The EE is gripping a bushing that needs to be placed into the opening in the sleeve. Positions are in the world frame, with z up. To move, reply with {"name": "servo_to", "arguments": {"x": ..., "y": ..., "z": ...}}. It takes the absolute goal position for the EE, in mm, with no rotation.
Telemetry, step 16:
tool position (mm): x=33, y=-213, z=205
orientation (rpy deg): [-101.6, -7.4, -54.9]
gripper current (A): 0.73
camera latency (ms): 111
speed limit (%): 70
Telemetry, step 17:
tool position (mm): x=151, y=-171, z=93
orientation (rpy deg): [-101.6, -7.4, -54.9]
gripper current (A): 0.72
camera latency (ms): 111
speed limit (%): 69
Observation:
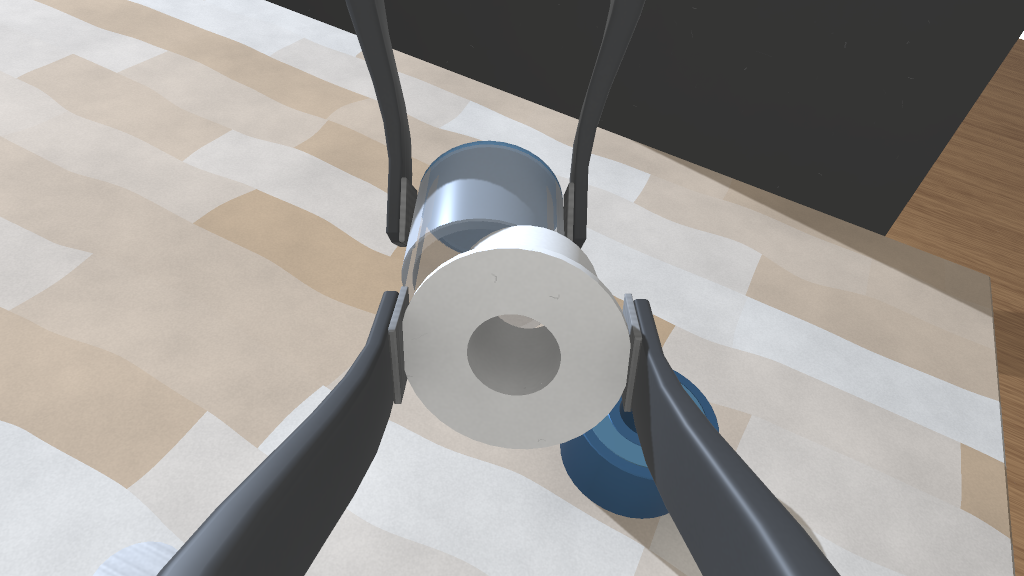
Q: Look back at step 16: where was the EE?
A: x=33, y=-213, z=205

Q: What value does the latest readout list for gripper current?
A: 0.72 A

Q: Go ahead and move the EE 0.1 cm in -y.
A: {"name": "servo_to", "arguments": {"x": 151, "y": -172, "z": 93}}
